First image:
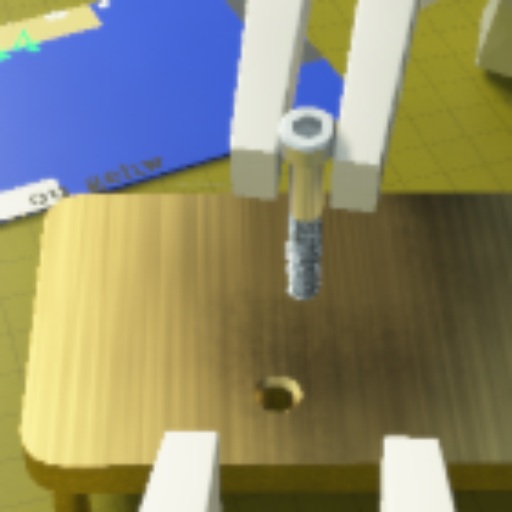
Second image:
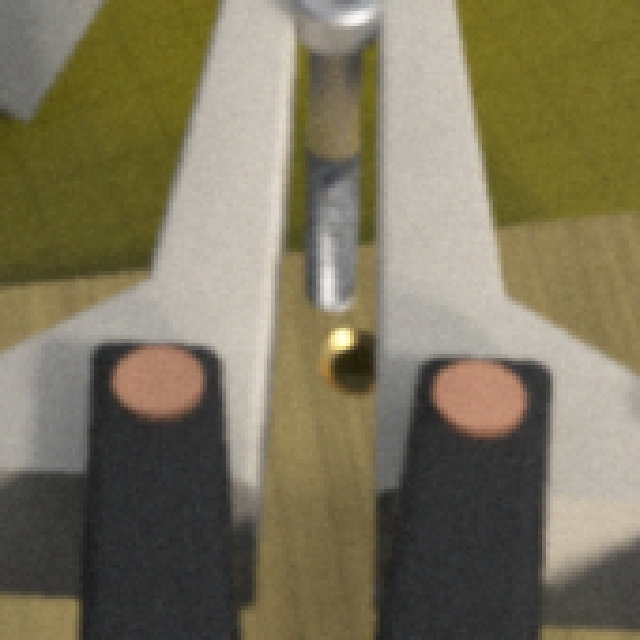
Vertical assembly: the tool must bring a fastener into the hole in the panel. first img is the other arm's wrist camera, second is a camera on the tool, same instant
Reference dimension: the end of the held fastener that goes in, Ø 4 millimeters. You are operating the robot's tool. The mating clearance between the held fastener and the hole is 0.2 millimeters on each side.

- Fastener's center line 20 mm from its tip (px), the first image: (306,187)
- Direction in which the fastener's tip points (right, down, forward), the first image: [0.04, 0.58, 0.81]
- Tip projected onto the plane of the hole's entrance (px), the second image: (329,400)

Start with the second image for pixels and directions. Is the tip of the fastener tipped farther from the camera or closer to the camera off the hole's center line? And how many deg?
10° closer

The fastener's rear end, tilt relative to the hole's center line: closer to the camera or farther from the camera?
Farther
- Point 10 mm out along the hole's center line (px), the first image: (280,342)
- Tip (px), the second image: (330,293)
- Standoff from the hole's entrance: 16.6 mm
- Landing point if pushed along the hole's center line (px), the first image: (297,375)

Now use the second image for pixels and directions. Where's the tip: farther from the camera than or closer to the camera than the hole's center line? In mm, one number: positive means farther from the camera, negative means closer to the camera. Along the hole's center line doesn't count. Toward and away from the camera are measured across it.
-3.6

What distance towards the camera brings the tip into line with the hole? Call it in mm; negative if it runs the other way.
-3.6

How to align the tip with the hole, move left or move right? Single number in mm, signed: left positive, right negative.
-2.2
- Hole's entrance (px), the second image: (356,362)
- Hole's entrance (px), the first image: (277,393)
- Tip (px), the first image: (303,288)
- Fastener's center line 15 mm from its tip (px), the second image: (333,153)

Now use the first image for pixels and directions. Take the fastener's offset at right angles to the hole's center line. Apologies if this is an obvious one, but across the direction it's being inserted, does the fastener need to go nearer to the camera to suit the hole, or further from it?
nearer

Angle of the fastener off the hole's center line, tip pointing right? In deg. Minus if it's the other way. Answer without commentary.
+1
